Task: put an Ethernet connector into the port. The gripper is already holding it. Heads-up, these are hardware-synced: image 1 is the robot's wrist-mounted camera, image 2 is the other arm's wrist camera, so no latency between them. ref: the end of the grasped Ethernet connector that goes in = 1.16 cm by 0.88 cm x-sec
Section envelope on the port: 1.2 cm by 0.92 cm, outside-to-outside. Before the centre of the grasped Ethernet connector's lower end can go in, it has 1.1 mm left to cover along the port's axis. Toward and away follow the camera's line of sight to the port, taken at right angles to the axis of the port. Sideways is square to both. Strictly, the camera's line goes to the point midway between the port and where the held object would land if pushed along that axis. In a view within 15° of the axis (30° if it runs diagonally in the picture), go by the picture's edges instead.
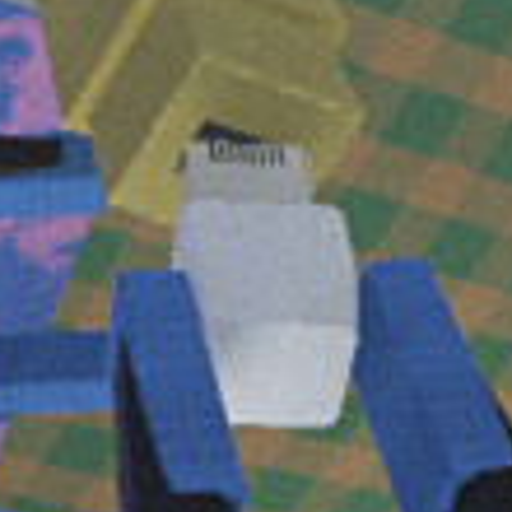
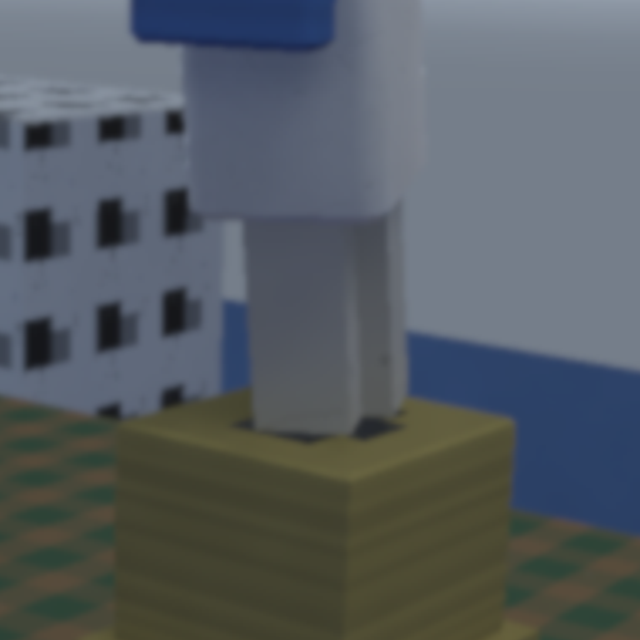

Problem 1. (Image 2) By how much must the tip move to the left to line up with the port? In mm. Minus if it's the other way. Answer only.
0
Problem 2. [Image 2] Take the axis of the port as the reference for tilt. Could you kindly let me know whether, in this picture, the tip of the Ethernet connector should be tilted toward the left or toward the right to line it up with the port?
The tip should be tilted toward the left.
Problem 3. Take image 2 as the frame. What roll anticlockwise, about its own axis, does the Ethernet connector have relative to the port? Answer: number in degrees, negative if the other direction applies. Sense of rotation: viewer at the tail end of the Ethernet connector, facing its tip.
23
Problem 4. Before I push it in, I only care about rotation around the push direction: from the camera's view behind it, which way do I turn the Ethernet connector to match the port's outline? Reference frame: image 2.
Clockwise
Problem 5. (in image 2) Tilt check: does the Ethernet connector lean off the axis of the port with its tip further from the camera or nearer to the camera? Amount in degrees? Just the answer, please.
further, 7 degrees
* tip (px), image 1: (240,170)
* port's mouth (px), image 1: (237,162)
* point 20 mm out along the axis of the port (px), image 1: (282,289)
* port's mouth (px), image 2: (320,418)
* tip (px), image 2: (322,403)
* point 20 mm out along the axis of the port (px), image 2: (331,127)
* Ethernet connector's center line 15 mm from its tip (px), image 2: (312,192)
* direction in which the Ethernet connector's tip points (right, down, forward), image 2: [0.04, 0.93, 0.38]
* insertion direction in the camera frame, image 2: [-0.04, 0.96, 0.26]
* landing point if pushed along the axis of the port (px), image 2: (322,418)
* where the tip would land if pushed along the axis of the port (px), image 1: (238,163)
